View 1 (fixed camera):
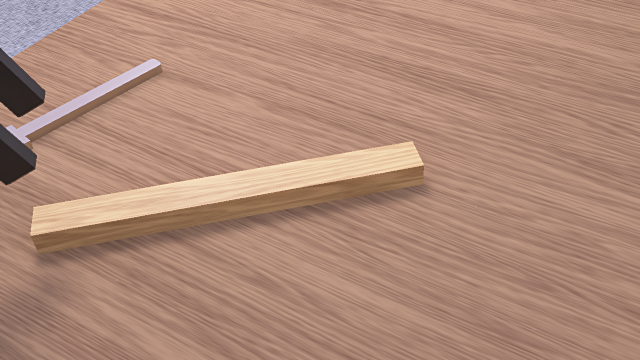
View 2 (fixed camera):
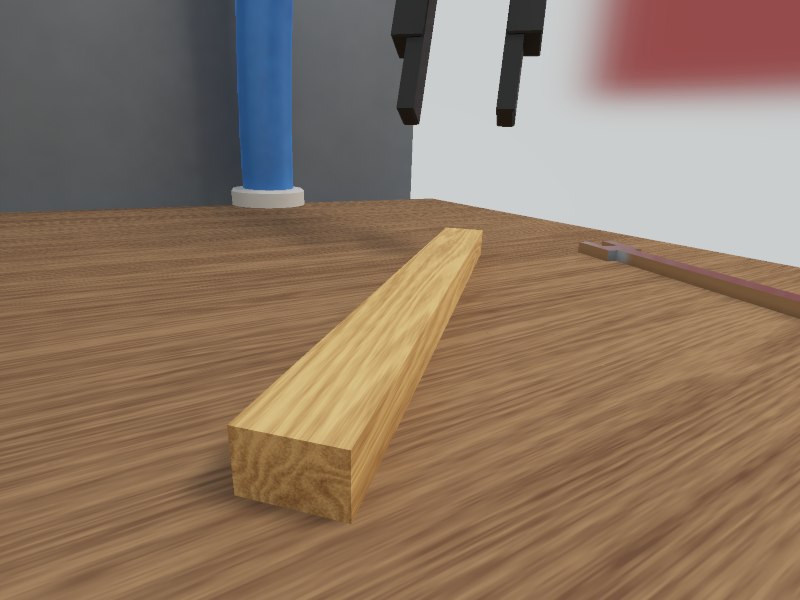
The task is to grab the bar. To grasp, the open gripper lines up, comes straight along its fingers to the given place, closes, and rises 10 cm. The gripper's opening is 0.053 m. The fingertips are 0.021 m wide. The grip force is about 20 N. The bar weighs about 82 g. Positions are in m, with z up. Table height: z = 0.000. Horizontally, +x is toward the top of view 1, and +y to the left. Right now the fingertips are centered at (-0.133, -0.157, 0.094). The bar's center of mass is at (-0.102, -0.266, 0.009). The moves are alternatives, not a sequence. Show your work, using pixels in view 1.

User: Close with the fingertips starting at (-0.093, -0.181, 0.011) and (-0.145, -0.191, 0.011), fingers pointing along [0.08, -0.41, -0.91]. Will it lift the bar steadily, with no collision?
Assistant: Open fingertips: (114, 189) and (113, 242)
Their height above the table: 0.011 m
Way in: clear.
The fingers overlap it by 0.012 m from their tips.
Width at the pads: 0.027 m
Once gripped, the pads press on it head-on.
Weight: about 82 g
Center of mass: (232, 195)
The pads can hold that.
Answer: Yes.

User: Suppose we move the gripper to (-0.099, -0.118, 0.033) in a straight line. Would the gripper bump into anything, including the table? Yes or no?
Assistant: Path of the gripper's tip: (28, 137) to (16, 175)
Height above the table: 0.094 m to 0.033 m
Nothing is in the way.
Answer: No

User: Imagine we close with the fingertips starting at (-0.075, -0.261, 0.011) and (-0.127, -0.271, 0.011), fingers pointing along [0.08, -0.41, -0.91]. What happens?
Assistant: Open fingertips: (227, 168) and (235, 219)
Their height above the table: 0.011 m
Way in: clear.
The fingers overlap it by 0.012 m from their tips.
Width at the pads: 0.027 m
Once gripped, the pads press on it head-on.
Weight: about 82 g
Center of mass: (232, 195)
The pads can hold that.
Answer: It's held firmly, and lifts cleanly.

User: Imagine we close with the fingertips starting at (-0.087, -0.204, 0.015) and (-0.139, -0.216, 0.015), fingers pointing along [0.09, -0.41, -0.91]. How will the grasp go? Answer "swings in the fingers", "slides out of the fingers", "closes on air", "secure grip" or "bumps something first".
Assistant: Open fingertips: (147, 178) and (150, 230)
Their height above the table: 0.015 m
Way in: clear.
The fingers overlap it by 0.008 m from their tips.
Width at the pads: 0.027 m
Once gripped, the pads press on it head-on.
Weight: about 82 g
Center of mass: (232, 195)
The pads can hold that.
Answer: secure grip

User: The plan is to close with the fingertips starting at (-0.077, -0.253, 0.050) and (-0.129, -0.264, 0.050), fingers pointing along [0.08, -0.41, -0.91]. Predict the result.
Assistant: Open fingertips: (209, 129) and (216, 179)
Their height above the table: 0.050 m
Way in: clear.
Between the pads: nothing. They close 0.030 m short of it.
Answer: The fingers miss it, and close on air.

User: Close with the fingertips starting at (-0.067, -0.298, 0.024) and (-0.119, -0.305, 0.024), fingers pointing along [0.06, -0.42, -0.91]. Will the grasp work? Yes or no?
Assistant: Open fingertips: (277, 146) and (284, 196)
Their height above the table: 0.024 m
Way in: clear.
Between the pads: nothing. They close 0.001 m short of it.
Answer: No
